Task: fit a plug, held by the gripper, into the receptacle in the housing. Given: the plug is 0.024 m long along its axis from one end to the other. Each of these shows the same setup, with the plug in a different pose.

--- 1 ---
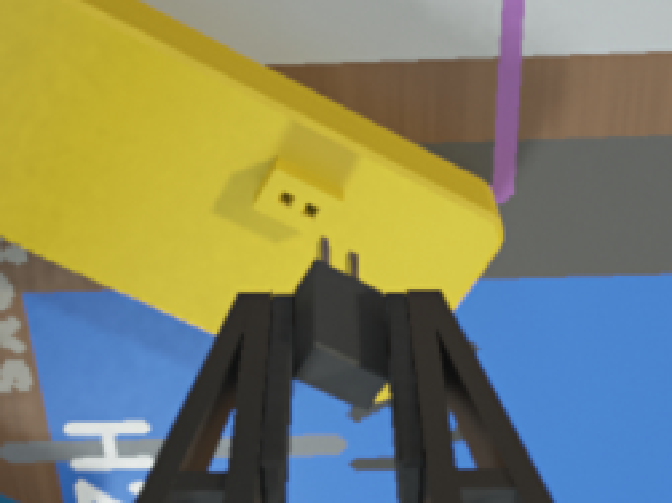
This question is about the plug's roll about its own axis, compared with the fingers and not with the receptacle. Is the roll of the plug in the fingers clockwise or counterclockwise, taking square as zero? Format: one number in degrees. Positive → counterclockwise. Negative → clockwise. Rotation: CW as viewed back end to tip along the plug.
-30.8
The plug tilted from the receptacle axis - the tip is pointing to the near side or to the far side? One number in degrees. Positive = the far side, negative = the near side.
-0.3
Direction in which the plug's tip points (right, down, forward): [0.01, -0.52, 0.86]

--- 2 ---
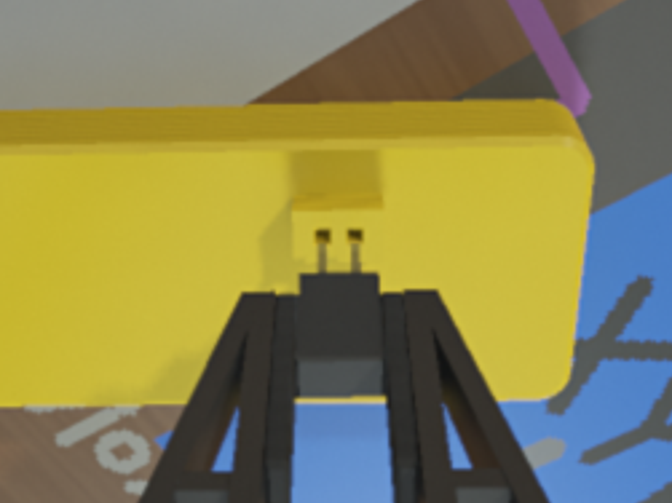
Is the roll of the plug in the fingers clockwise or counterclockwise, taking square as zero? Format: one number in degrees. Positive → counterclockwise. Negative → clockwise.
0.0
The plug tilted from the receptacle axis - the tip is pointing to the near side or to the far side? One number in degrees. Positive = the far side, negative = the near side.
0.0
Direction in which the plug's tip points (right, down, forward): [0.02, -0.52, 0.85]

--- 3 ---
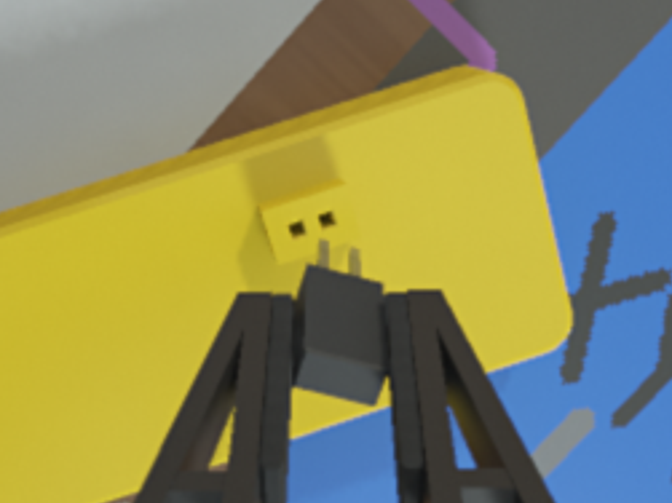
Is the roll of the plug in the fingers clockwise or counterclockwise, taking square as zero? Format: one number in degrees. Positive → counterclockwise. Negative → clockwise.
-17.7
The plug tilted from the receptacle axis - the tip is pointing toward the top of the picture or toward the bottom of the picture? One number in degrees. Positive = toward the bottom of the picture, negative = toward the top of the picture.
-15.2
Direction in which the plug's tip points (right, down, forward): [0.02, -0.52, 0.85]

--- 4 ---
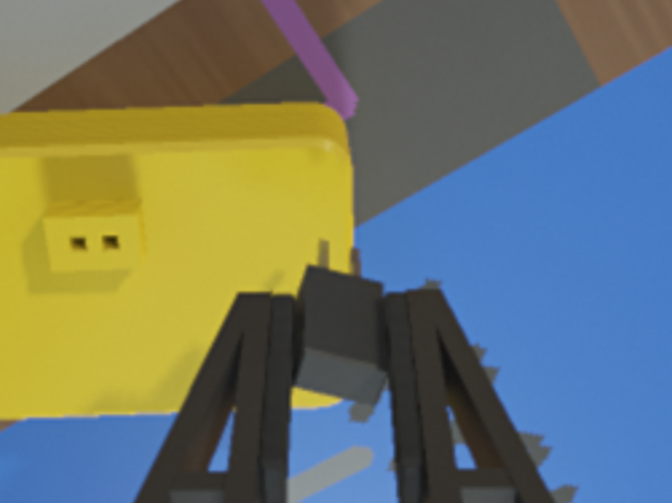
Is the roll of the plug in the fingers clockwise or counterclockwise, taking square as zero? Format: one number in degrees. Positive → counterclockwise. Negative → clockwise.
-17.3
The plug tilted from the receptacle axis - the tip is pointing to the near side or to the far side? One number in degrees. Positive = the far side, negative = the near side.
-1.6
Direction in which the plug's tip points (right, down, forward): [0.02, -0.52, 0.85]

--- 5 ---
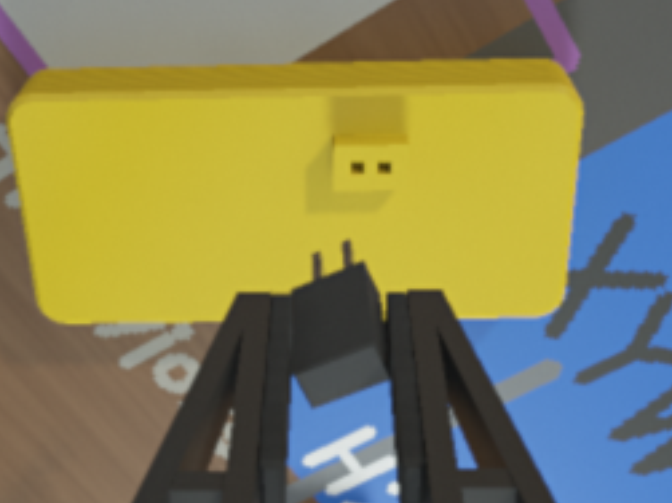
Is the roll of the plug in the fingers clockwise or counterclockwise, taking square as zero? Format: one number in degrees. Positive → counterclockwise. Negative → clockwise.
+22.6
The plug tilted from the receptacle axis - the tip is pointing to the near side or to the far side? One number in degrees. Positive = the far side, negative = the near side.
-0.4
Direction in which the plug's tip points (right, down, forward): [-0.02, -0.50, 0.87]

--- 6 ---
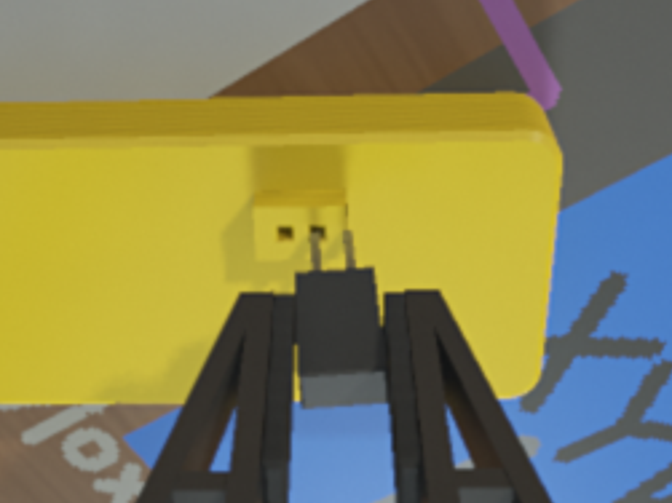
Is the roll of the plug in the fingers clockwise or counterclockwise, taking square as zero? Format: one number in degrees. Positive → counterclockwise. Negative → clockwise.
+2.3
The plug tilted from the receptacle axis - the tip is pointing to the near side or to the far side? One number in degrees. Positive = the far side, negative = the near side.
-6.2
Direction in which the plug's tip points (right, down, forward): [-0.03, -0.62, 0.79]

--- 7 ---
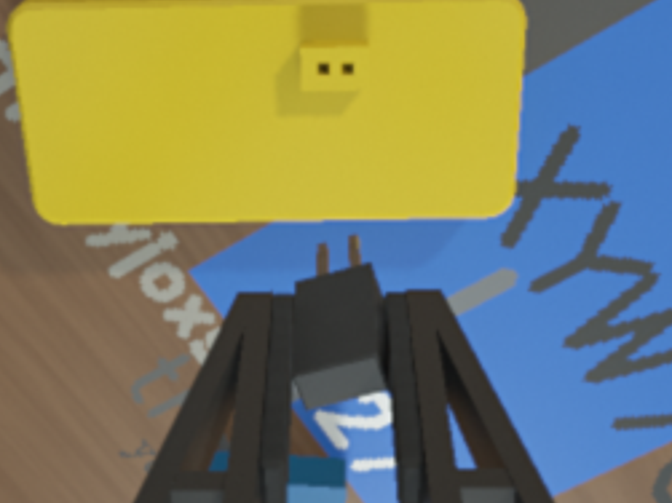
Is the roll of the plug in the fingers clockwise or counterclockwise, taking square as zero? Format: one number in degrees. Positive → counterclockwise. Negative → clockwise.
+16.2
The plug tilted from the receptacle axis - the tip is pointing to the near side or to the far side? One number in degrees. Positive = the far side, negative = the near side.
-6.3
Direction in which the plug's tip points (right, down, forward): [0.01, -0.56, 0.83]

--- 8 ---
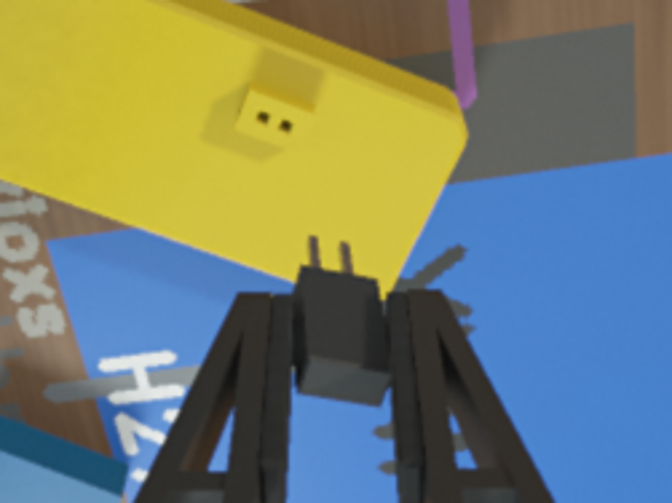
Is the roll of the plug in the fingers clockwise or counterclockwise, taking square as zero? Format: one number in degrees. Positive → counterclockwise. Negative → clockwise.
-15.8
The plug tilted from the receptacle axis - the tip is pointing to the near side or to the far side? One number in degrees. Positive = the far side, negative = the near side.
-3.5
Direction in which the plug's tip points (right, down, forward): [-0.05, -0.56, 0.83]
